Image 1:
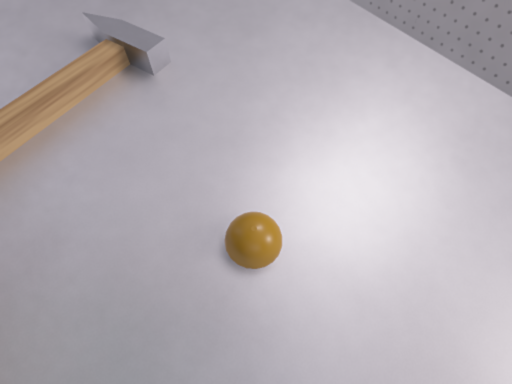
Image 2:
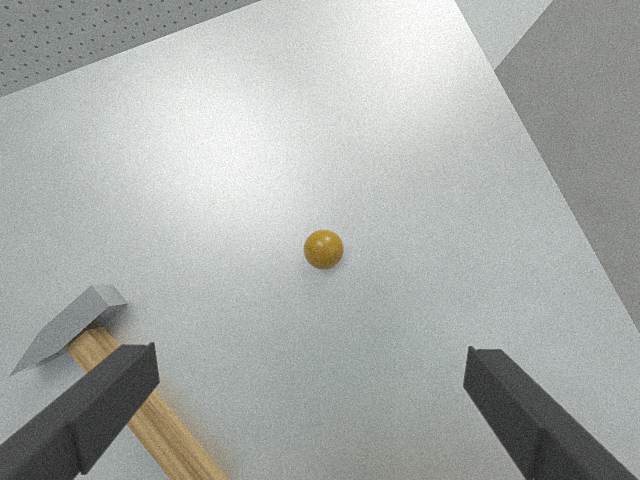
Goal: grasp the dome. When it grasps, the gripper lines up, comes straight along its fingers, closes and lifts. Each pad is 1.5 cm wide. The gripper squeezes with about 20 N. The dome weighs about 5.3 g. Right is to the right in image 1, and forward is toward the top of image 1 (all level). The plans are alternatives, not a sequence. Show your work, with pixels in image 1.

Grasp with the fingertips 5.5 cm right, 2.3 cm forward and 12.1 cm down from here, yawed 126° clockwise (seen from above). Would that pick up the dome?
Open fingertips: (189, 181) and (350, 239)
Their height above the table: 0.7 cm
Way in: clear.
The fingers overlap it by 0.2 cm from their tips.
They meet a corner or a slope.
That's too steep for friction to hold.
Answer: No

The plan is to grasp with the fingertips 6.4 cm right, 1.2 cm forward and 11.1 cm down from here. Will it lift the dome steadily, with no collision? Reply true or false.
Open fingertips: (259, 147) and (314, 317)
Their height above the table: 1.7 cm
Way in: clear.
Between the pads: nothing. They close 0.1 cm to the side of it.
Answer: false
